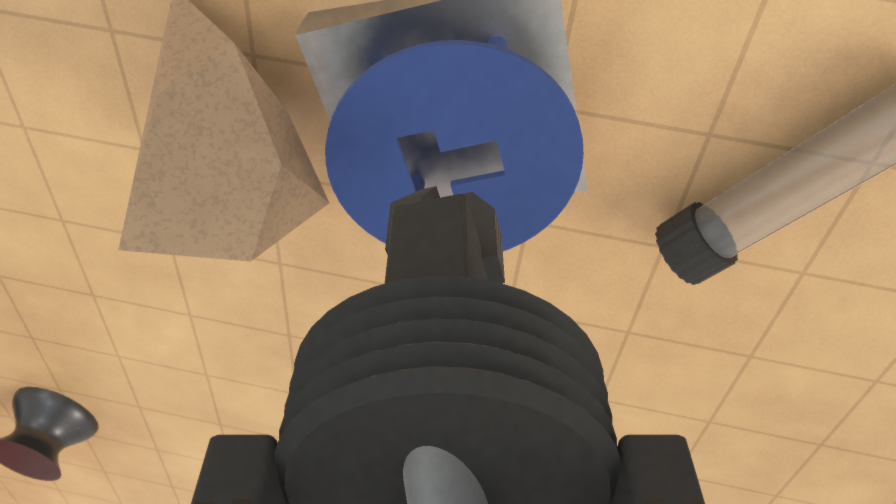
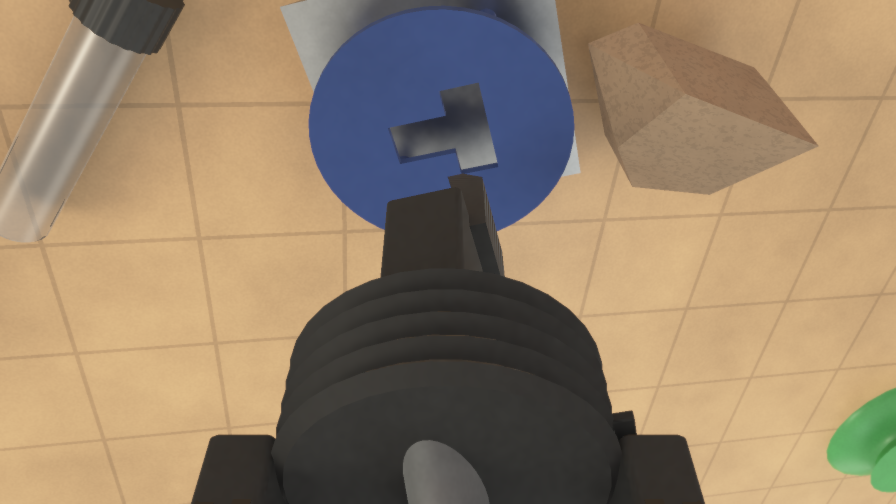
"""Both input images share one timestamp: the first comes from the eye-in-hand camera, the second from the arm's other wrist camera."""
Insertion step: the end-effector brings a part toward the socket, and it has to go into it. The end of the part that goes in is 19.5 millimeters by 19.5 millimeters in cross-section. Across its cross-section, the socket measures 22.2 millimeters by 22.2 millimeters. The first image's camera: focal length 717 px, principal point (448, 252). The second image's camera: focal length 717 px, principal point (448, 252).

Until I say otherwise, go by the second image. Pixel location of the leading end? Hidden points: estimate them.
(444, 197)

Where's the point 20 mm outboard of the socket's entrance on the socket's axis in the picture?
(439, 187)

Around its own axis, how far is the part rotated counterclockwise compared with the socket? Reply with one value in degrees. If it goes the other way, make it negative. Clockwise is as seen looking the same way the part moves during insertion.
+1

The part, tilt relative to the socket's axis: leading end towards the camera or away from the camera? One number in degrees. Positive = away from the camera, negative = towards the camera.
-1

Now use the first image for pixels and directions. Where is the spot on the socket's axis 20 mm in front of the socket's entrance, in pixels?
(455, 221)

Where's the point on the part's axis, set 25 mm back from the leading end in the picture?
(450, 284)

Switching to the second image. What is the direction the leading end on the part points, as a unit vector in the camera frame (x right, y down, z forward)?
[-0.01, -0.65, 0.76]

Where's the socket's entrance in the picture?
(440, 136)

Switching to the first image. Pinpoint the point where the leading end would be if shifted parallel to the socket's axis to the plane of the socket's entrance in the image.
(450, 154)

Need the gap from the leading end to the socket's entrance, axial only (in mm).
18.5

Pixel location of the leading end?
(451, 203)

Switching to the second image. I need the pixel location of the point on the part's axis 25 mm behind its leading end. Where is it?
(445, 278)

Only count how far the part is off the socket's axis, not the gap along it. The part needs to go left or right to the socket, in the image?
Left

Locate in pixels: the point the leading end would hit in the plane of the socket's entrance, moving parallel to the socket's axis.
(445, 150)

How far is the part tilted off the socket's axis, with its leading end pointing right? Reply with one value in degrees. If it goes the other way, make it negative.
-1

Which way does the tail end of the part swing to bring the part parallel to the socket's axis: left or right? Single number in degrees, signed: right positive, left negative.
-1

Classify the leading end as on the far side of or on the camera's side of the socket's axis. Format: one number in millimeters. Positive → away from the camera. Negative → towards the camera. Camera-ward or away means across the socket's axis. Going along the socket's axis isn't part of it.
+3.7

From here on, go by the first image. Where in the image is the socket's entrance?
(454, 167)
